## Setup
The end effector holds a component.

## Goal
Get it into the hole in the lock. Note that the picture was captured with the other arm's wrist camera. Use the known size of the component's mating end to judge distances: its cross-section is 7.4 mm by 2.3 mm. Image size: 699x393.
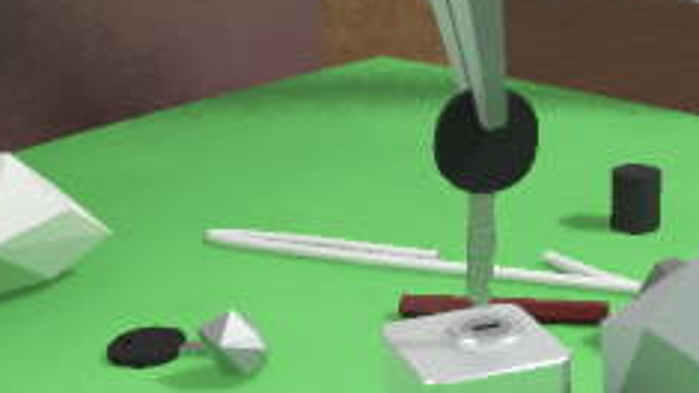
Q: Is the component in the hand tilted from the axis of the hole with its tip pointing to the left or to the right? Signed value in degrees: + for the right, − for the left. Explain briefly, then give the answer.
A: Tip at [480, 306]
30 mm back along its center line: [484, 194]
If it were straight, that would be at [478, 195]
The difference has a component of 5.8 px to the right
At about 4.01 px/mm, that's 5.8 / 4.01 = 1.4 mm
Its upper end leans asin(1.4 / 30) = 3° that way, so its tip points to the left
Final answer: -3
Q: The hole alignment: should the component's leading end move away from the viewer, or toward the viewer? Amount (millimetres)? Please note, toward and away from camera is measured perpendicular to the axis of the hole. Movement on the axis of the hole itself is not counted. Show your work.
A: Tip at [480, 306], hole at [486, 327]
Gap along the axis ≈ 7.9 mm
Pushed straight in, it lands at [481, 334]
Its miss has a component of 7.3 px toward the viewer
Scale that way ≈ 1.51 px/mm
Offset = 7.3 / 1.51 = 4.8 mm
Final answer: away, 4.8 mm
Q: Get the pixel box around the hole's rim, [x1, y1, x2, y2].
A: [470, 322, 502, 331]
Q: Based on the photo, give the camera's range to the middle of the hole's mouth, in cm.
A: 34.6 cm
